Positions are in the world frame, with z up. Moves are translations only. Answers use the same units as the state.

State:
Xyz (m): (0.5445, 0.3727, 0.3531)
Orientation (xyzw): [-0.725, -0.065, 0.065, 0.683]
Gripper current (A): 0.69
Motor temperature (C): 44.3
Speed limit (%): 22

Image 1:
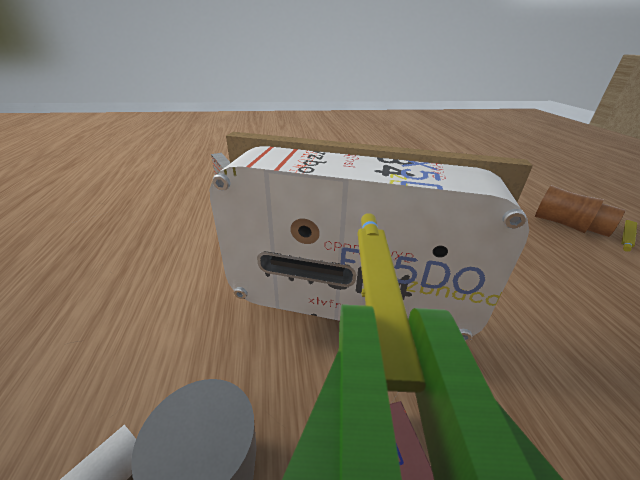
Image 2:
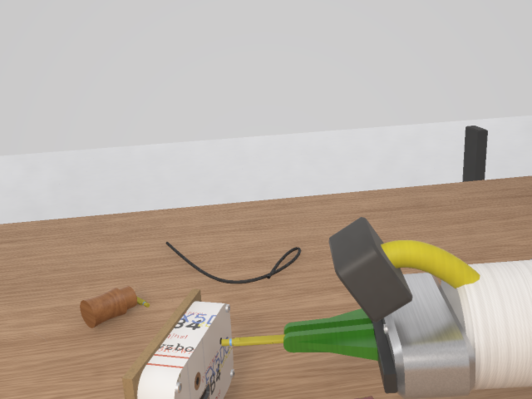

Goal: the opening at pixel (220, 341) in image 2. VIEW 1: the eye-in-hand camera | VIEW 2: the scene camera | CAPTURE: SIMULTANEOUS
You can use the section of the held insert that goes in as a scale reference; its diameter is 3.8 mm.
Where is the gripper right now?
(0.5445, 0.3727, 0.3531)
